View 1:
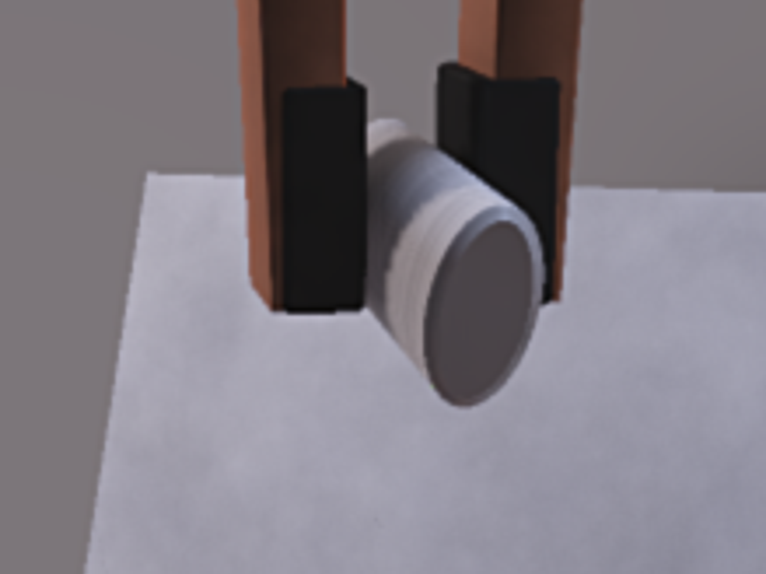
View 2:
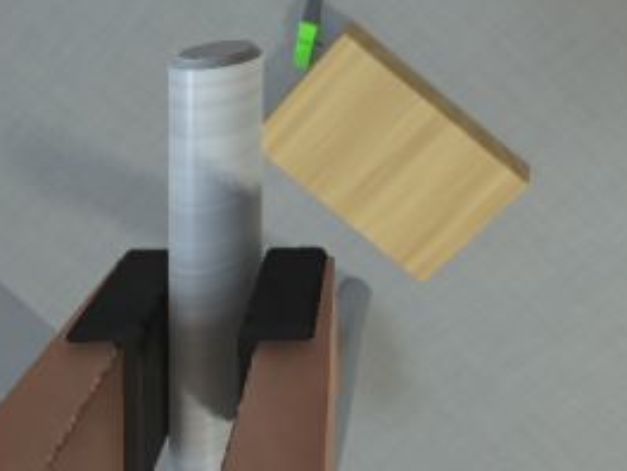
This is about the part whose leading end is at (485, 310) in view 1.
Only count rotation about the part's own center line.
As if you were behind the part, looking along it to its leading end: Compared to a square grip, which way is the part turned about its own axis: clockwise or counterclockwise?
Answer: counterclockwise

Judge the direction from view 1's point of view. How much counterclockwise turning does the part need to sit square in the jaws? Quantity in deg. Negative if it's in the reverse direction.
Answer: 12

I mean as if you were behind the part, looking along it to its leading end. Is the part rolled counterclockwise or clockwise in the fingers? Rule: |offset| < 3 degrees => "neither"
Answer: counterclockwise

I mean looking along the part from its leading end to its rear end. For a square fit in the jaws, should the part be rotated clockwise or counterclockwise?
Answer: counterclockwise

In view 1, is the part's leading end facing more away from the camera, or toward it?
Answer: toward
